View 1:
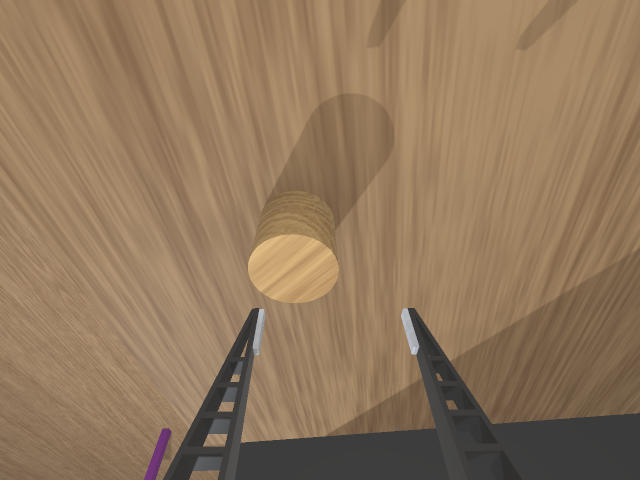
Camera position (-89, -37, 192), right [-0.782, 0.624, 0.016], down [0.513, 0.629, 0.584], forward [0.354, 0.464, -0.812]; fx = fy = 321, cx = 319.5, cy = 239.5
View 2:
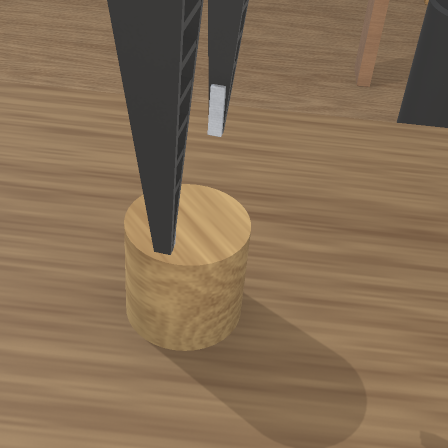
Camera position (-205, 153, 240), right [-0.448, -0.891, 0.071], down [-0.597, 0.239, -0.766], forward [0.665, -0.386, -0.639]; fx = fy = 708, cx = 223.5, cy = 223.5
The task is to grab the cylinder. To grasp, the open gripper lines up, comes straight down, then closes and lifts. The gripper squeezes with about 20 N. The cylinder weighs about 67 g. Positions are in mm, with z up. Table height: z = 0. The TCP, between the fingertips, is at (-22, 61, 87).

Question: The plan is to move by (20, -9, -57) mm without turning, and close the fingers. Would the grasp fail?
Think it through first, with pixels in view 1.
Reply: Open fingertips: (242, 250) and (346, 250)
Their height above the table: 31 mm
Way in: clear.
The fingers overlap it by 20 mm from their tips.
Width at the pads: 52 mm
Once gripped, the pads press on it head-on.
Weight: about 67 g
Center of mass: (295, 245), 0 mm horizontally from the middle of where it's gripped
The pads can hold that.
Answer: No.
